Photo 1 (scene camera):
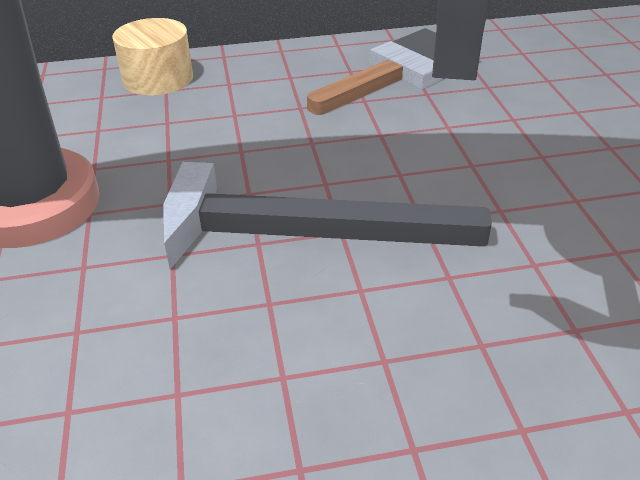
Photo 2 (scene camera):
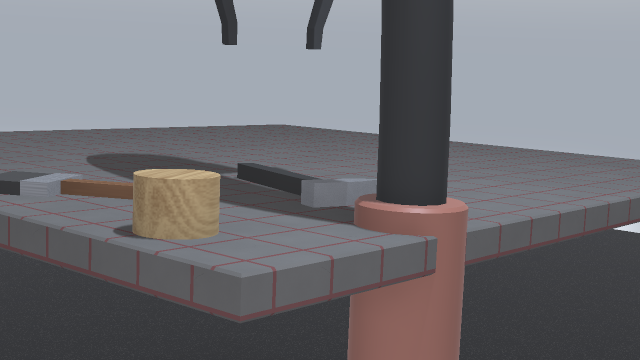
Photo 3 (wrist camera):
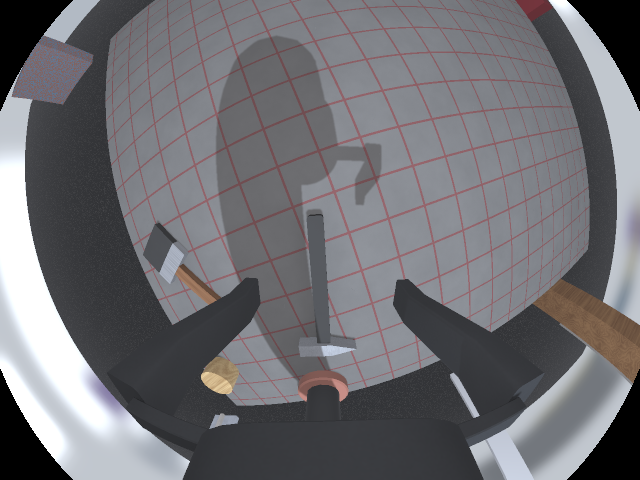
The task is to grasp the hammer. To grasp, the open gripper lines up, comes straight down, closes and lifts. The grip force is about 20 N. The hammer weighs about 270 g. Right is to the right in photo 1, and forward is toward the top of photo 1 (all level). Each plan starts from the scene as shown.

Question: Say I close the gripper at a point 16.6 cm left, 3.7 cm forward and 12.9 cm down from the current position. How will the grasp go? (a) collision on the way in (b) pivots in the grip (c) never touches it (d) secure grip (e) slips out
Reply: e

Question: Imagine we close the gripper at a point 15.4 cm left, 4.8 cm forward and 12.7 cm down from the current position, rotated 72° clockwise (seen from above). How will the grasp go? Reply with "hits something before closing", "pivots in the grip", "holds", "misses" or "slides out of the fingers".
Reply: holds

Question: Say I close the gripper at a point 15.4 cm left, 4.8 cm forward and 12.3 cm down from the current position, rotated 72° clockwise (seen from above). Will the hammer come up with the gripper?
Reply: Yes.

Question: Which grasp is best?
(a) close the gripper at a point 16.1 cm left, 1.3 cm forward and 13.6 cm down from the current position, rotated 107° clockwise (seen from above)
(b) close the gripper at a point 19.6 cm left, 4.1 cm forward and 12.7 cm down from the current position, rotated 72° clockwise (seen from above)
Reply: (a)

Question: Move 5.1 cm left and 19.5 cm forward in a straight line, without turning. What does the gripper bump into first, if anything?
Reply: Nothing

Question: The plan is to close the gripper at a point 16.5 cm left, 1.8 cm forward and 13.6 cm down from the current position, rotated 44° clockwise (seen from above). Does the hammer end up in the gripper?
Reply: Yes.
